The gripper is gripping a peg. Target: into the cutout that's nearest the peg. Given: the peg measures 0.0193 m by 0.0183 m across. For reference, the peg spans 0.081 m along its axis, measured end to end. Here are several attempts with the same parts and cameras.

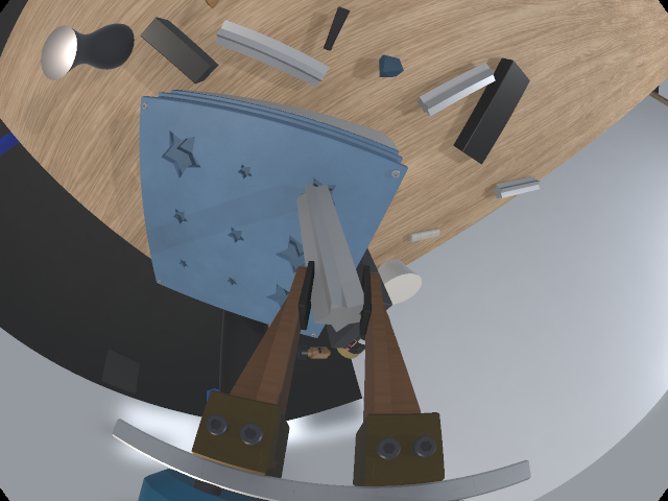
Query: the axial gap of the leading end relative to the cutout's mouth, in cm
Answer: 0.3 cm

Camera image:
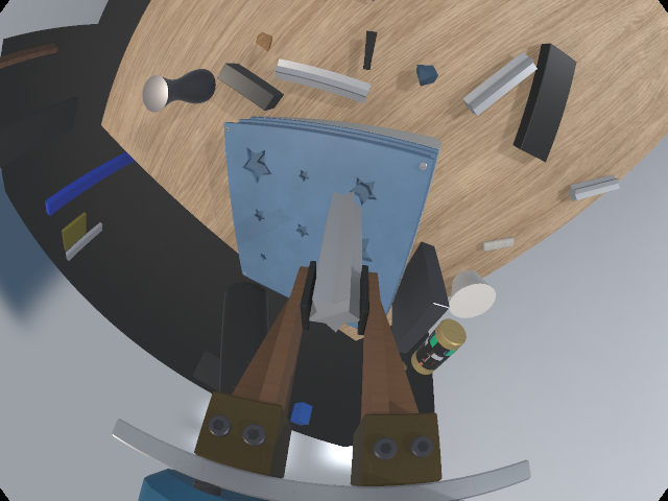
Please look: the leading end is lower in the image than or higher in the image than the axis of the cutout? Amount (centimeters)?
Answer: Higher, 0.2 cm
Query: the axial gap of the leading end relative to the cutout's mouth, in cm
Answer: 2.7 cm

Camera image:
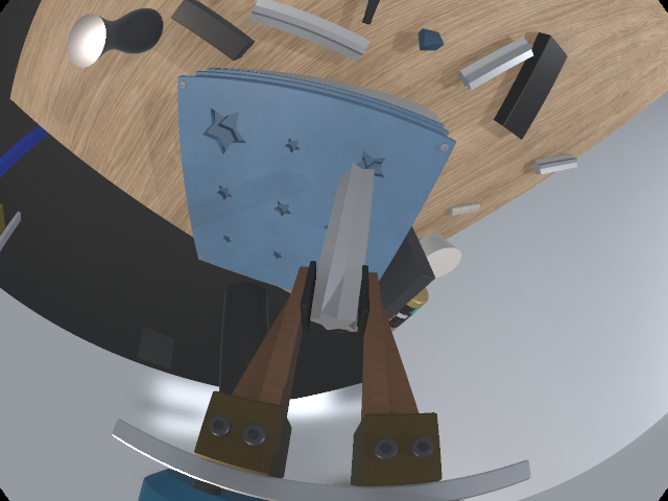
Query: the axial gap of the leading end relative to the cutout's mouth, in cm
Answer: 1.3 cm

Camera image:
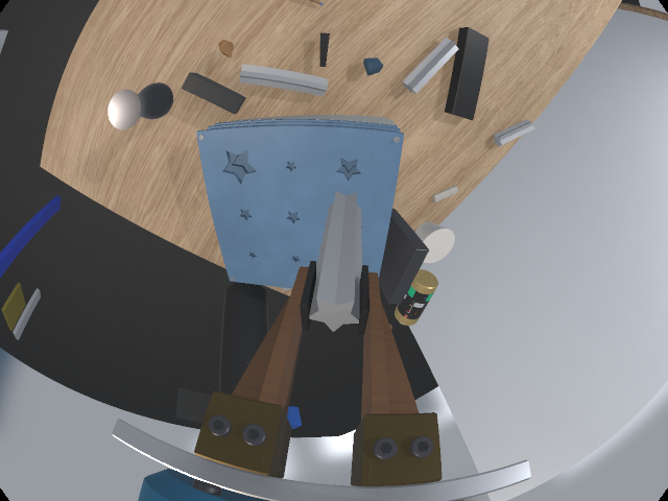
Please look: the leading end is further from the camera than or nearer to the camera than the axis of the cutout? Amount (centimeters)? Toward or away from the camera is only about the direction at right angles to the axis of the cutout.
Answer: 0.0 cm
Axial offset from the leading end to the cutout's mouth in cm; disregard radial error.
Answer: Hard to tell from this far: roughly 5.1 to 7.3 cm. A closer look would settle it.

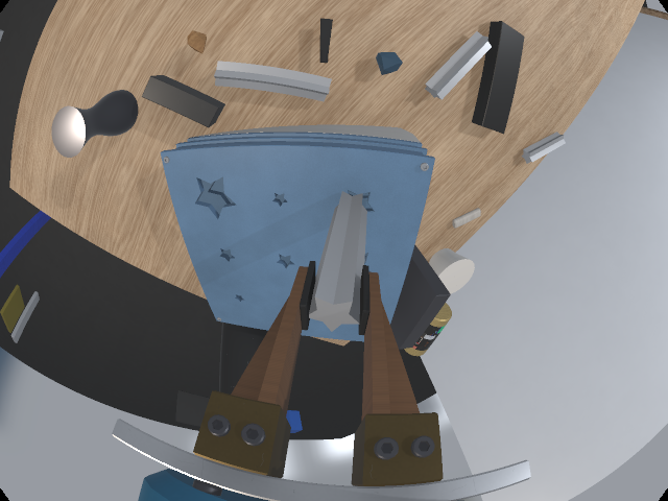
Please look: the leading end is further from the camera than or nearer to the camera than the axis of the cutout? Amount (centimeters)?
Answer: 0.0 cm
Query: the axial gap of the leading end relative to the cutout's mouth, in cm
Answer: 0.1 cm

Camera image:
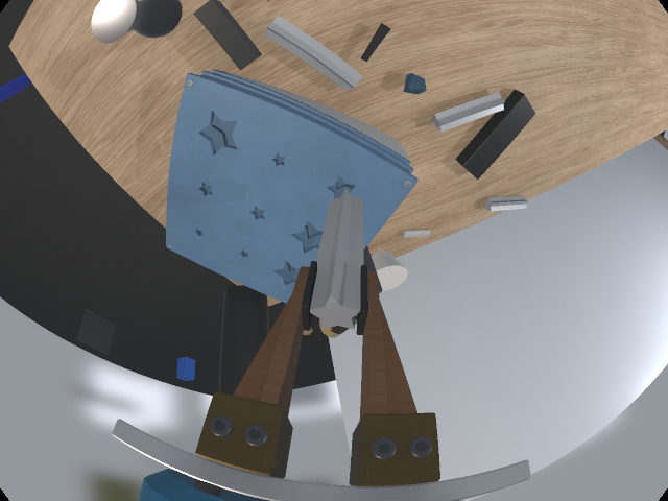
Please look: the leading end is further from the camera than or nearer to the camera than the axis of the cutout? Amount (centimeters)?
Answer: Nearer, 0.6 cm
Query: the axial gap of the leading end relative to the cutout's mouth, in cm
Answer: 2.6 cm

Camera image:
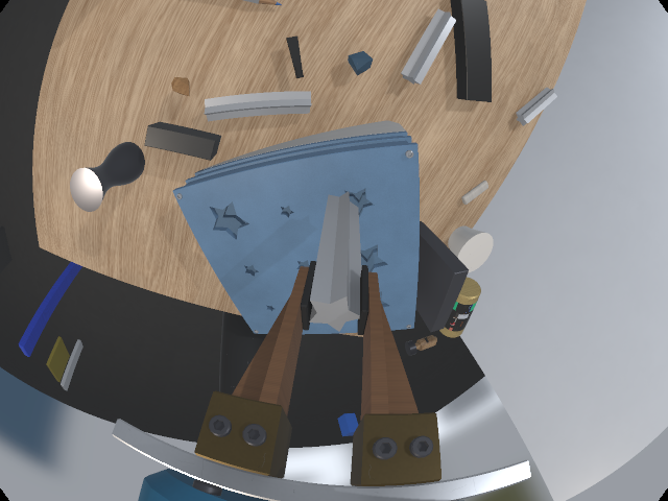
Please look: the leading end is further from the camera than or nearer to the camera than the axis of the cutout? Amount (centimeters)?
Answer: Nearer, 0.3 cm
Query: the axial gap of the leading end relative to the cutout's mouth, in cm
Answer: 1.2 cm

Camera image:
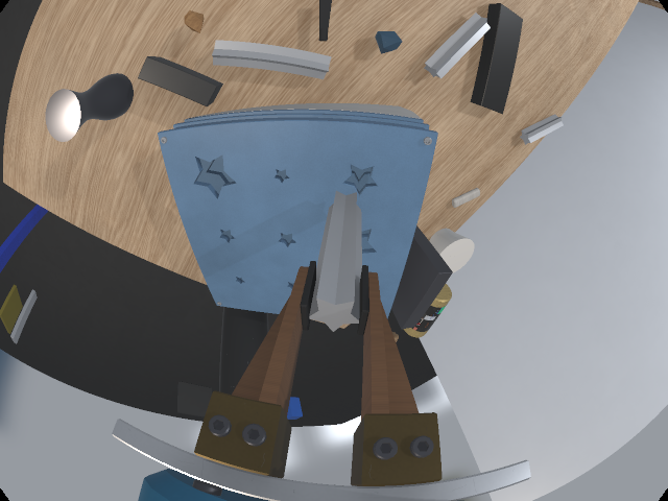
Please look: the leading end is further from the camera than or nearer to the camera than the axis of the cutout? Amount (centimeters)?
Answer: Further, 1.3 cm
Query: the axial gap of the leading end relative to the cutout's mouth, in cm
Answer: 0.7 cm
